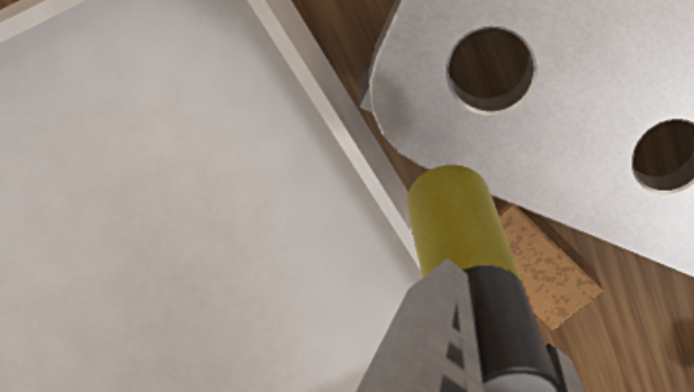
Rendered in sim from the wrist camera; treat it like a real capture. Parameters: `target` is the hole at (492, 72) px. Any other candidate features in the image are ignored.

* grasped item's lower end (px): x=448, y=200
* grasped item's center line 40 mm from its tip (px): x=494, y=358
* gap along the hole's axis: 15.4 mm
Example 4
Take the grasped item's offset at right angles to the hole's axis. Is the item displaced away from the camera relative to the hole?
Yes
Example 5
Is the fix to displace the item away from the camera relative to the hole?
No
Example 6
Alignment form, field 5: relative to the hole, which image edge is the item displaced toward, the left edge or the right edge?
Left edge
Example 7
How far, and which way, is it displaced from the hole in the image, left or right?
12.8 mm left
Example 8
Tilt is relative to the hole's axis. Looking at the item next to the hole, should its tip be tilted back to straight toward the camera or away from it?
Its tip should be tilted back away from the camera.
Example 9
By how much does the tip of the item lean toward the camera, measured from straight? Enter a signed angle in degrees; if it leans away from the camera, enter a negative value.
6°
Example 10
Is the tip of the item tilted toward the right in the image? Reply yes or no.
no
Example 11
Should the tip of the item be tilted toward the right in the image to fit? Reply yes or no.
yes
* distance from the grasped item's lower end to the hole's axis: 19.3 mm
